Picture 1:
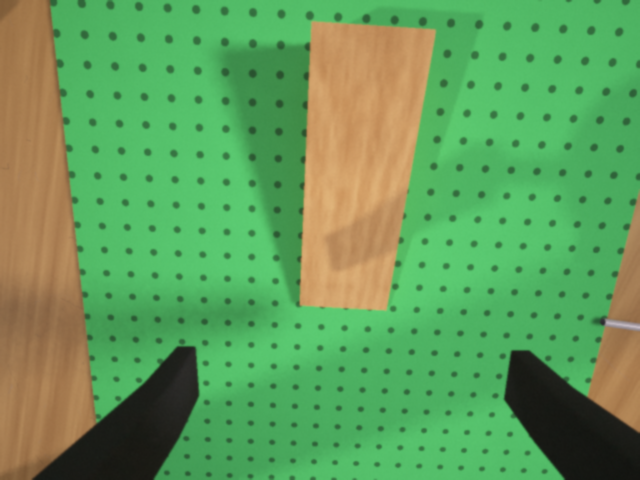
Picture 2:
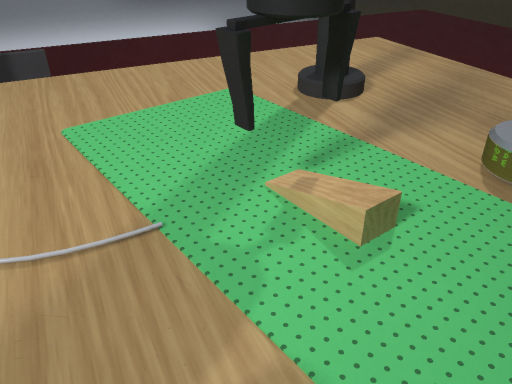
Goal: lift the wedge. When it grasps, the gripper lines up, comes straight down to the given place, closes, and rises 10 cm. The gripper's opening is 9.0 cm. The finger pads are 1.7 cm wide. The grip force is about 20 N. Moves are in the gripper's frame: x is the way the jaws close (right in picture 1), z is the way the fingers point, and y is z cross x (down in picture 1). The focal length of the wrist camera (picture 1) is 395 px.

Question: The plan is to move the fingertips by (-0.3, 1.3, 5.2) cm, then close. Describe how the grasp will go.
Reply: The fingers miss it, and close on air.

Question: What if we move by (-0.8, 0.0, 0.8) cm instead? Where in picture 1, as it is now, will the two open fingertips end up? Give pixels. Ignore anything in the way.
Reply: (180, 356) and (468, 359)
